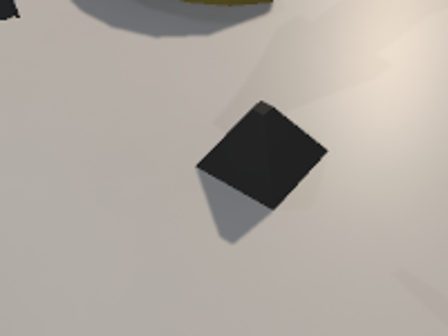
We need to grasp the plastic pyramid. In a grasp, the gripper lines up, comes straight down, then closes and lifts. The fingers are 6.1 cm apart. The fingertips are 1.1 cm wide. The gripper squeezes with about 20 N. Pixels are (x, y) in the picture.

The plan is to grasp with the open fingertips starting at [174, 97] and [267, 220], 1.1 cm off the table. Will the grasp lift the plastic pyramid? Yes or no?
No
